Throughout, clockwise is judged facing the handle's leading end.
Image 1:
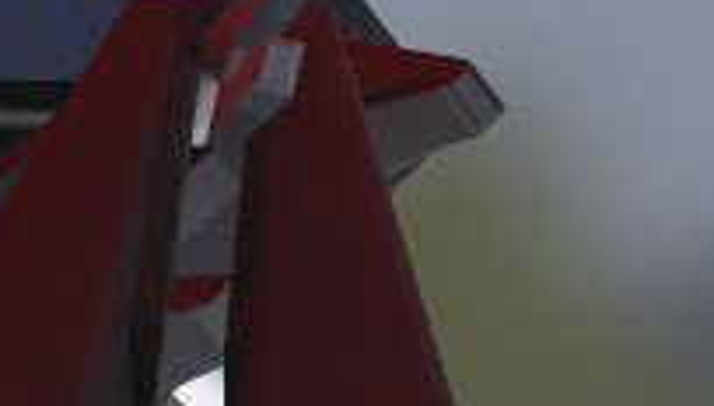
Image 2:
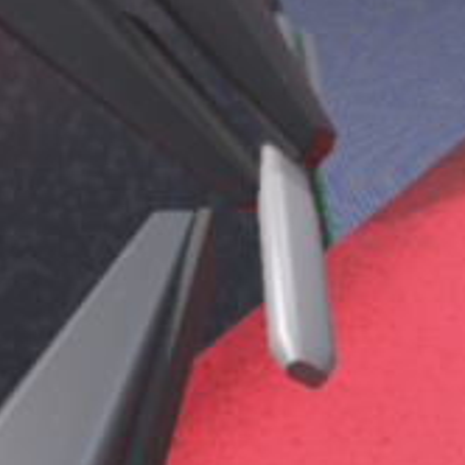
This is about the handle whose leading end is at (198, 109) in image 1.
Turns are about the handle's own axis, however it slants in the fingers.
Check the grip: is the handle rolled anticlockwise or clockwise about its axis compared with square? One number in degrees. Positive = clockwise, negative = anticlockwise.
-10
